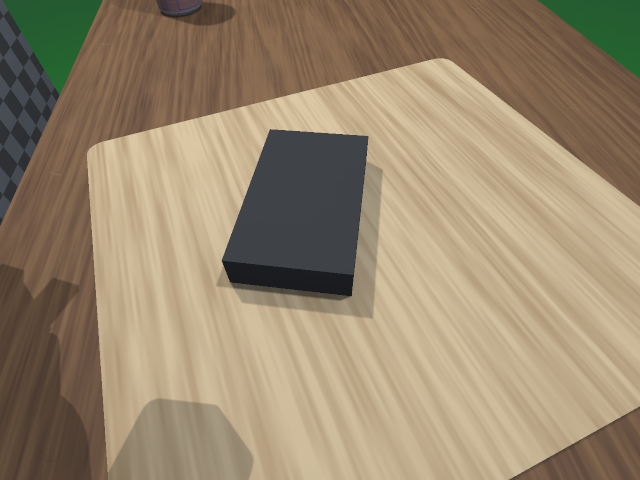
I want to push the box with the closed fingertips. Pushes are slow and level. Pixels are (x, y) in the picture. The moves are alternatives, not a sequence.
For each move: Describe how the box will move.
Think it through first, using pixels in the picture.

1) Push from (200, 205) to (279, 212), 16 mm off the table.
Center of mass: (305, 202)
Looking along the push, its line passes 16 mm right of the center of mass.
Pushing on the right turns it counterclockwise.
Answer: It slides, and turns counterclockwise by about 10° (seen from above).

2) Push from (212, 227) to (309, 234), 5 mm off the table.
Center of mass: (305, 202)
Looking along the push, its line passes 21 mm right of the center of mass.
Pushing on the right turns it counterclockwise.
Answer: It slides, and turns counterclockwise by about 25° (seen from above).

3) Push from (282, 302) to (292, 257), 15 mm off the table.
Center of mass: (305, 202)
Looking along the push, its line passes 1 mm right of the center of mass.
That leaves almost no lever to turn it.
Answer: It slides along with almost no turn.

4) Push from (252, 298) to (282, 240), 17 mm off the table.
Center of mass: (305, 202)
Looking along the push, its line passes 1 mm right of the center of mass.
That leaves almost no lever to turn it.
Answer: It slides along with almost no turn.

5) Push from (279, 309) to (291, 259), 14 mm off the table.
Center of mass: (305, 202)
The line of the push goes through the center of mass.
That leaves almost no lever to turn it.
Answer: It slides along with almost no turn.
